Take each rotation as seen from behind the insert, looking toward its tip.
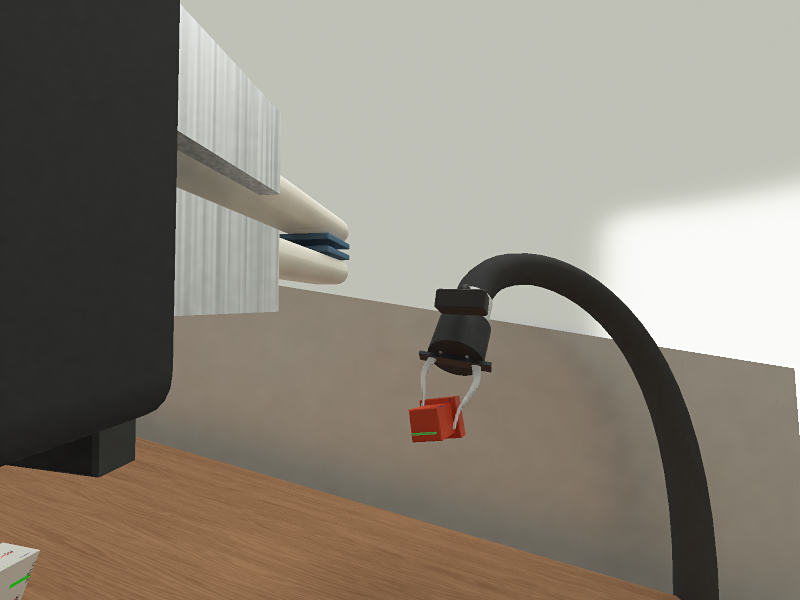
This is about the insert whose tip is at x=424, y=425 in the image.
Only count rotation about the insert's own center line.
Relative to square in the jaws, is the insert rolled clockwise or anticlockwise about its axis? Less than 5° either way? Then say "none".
Clockwise
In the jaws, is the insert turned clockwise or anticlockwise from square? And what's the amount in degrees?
Clockwise, 17.6°
